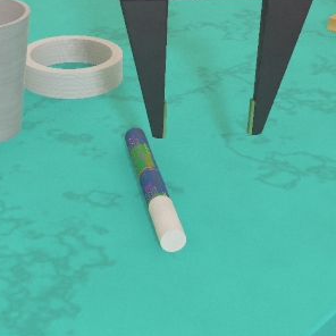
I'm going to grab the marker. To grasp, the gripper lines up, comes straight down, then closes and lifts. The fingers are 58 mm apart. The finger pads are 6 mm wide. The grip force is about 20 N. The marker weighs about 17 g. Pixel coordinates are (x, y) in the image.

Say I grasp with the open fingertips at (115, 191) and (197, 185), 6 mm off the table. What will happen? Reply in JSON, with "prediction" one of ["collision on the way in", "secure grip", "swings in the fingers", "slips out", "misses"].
{"prediction": "secure grip"}
